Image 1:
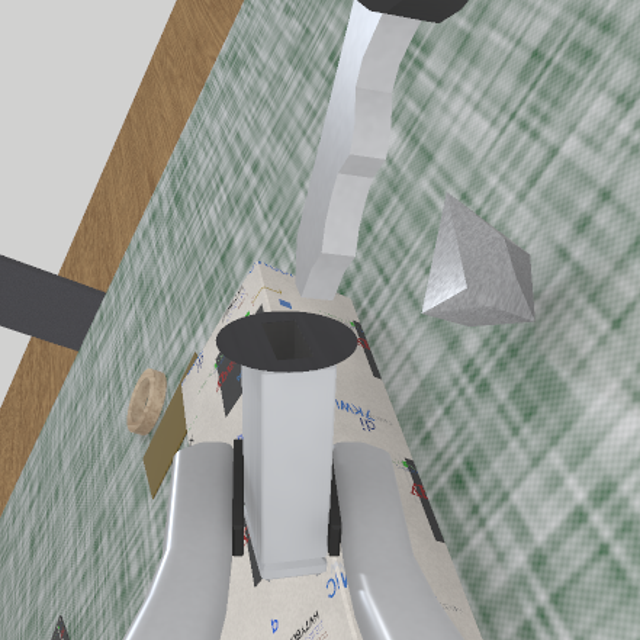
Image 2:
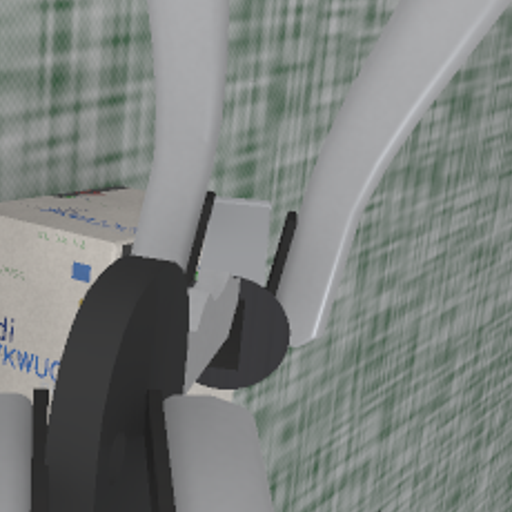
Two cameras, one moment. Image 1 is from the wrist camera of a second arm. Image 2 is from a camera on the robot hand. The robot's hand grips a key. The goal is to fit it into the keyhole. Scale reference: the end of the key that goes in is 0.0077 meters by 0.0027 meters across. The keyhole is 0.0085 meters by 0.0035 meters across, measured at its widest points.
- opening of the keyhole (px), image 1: [286, 339]
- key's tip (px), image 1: [313, 292]
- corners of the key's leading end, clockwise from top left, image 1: [295, 283], [326, 287], [332, 300], [301, 297]
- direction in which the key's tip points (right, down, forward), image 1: [-0.19, 0.80, 0.57]
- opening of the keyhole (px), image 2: [225, 333]
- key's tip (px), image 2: [225, 287]
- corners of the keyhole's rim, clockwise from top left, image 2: [211, 296], [245, 299], [238, 370], [205, 366]
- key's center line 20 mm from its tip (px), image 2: [169, 356]
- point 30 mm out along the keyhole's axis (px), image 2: [203, 487]
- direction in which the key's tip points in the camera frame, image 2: [0.35, -0.33, 0.88]
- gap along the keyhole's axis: 8.7 mm
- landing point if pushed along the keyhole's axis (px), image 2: [230, 253]
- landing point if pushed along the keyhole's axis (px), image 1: [310, 384]

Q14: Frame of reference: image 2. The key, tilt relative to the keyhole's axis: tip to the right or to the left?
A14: right

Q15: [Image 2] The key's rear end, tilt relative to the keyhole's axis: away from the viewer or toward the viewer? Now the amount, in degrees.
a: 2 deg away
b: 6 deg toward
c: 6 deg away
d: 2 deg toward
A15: b

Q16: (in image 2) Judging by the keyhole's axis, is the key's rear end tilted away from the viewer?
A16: no

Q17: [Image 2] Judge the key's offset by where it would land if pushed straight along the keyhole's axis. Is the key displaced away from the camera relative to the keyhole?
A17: No

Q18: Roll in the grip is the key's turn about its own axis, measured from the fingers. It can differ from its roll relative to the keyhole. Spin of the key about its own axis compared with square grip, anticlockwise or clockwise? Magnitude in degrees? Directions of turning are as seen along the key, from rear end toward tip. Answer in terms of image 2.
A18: 2 deg clockwise
